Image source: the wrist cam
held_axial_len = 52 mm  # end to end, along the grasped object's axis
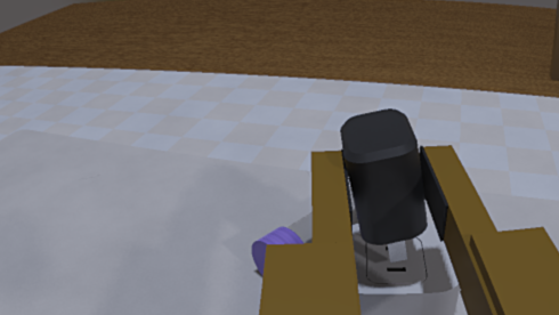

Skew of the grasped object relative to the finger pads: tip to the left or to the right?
right
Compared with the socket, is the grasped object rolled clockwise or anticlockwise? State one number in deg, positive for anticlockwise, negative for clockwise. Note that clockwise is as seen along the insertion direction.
5
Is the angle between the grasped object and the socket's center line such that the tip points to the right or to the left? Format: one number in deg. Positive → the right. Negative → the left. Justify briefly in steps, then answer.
Tip at [396, 249]
50 mm back along its center line: [377, 135]
If it were straight, that would be at [404, 132]
The difference has a component of 26.9 px to the left
At about 3.02 px/mm, that's 26.9 / 3.02 = 8.9 mm
Its tail end leans asin(8.9 / 50) = 10° that way, so its tip points to the right
=> 10
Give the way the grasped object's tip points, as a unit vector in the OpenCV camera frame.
[0.25, 0.88, 0.41]
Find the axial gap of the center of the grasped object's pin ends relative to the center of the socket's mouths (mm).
5.5
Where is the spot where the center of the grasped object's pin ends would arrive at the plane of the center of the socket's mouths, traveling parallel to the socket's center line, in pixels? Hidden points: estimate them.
[395, 260]
